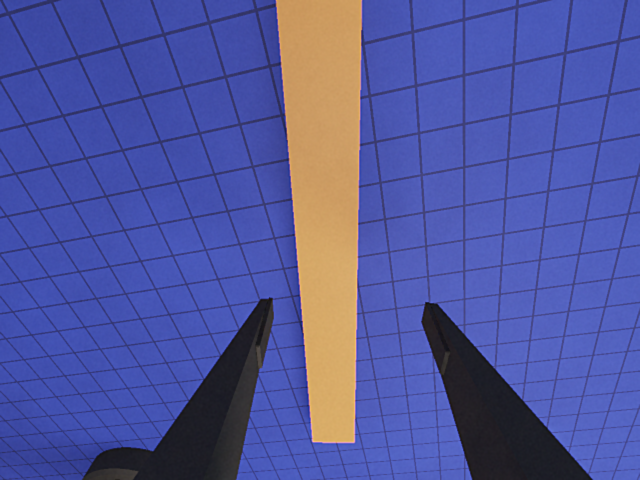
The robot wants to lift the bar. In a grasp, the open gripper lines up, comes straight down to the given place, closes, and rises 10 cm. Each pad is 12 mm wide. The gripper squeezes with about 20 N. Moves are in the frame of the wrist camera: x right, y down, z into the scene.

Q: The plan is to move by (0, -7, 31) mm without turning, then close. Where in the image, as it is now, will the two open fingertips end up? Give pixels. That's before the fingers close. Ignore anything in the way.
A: (281, 283) and (404, 286)

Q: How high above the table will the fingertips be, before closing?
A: 10 mm

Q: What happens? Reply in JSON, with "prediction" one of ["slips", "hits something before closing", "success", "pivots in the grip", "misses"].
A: {"prediction": "success"}
